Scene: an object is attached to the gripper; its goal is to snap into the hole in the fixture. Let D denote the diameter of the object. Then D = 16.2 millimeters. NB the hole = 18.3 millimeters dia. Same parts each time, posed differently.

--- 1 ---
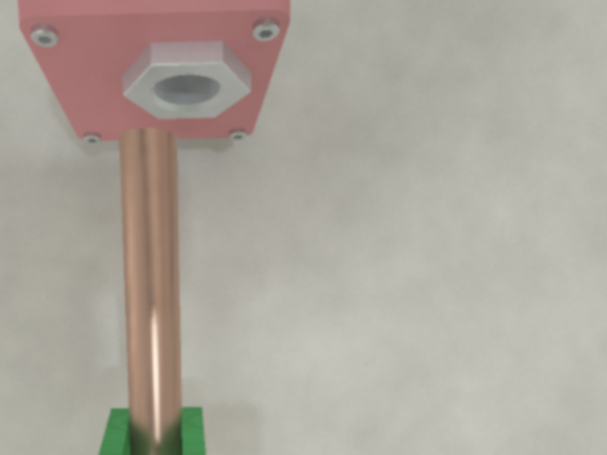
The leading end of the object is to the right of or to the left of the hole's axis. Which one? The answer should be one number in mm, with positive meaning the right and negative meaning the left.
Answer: -11

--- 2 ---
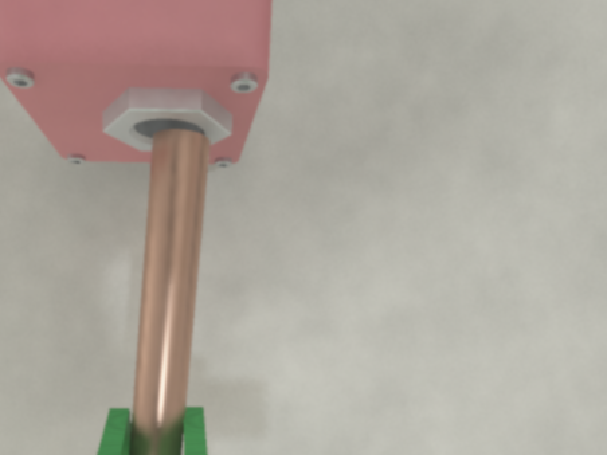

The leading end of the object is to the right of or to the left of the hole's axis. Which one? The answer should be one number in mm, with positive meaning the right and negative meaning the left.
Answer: 4

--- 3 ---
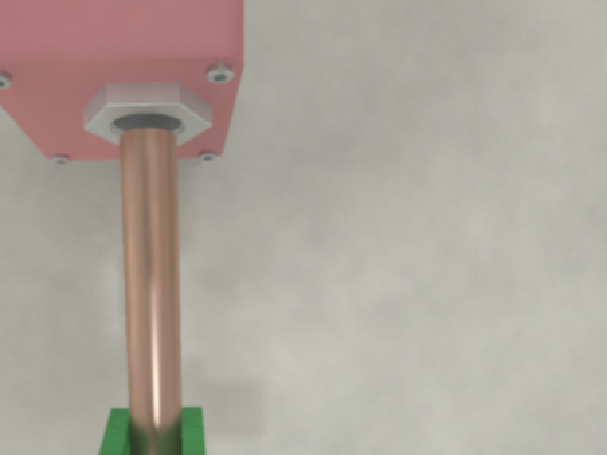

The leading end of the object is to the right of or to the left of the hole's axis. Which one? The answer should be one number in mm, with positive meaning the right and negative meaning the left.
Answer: 0

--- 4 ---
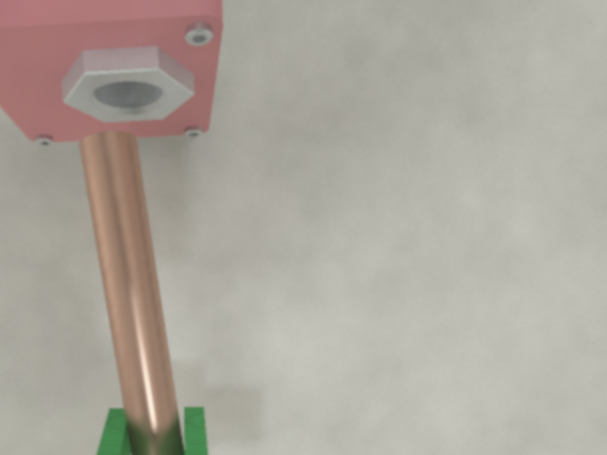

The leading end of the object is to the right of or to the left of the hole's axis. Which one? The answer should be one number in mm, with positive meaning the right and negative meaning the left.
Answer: -6
